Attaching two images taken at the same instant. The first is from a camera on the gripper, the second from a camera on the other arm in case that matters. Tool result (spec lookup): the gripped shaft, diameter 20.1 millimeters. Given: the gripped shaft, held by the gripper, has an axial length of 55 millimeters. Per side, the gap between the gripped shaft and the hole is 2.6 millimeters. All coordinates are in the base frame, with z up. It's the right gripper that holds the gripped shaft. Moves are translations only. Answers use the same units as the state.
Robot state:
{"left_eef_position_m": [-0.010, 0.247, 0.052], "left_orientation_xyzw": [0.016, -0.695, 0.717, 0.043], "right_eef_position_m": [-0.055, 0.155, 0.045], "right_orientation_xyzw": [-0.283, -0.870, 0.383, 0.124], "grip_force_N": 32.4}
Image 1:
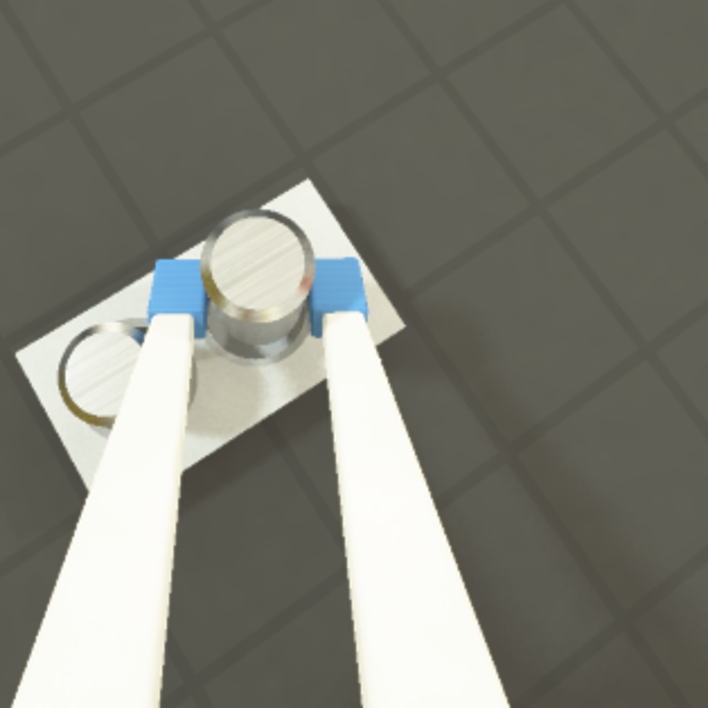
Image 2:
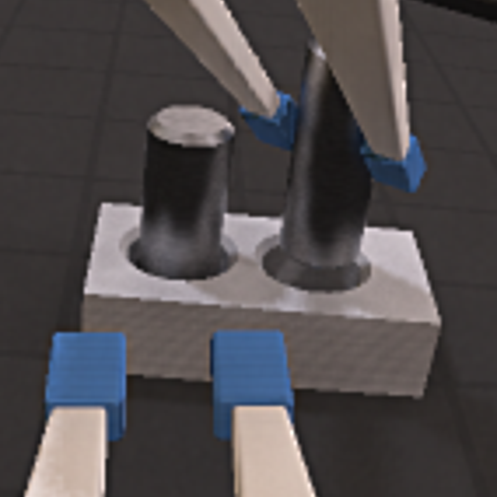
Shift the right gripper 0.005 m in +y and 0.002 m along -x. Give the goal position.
[-0.057, 0.160, 0.045]
